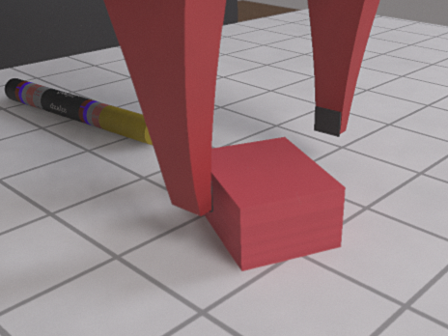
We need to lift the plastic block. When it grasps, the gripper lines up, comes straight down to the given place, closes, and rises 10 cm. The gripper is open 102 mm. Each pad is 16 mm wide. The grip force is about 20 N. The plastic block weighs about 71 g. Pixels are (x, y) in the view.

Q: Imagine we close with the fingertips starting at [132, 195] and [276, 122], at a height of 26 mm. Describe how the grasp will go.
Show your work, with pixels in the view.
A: Way in: clear.
The fingers overlap it by 3 mm from their tips.
They only catch its edge, so the first finger pushes it aside.
Answer: A finger catches its edge, and pushes it aside.
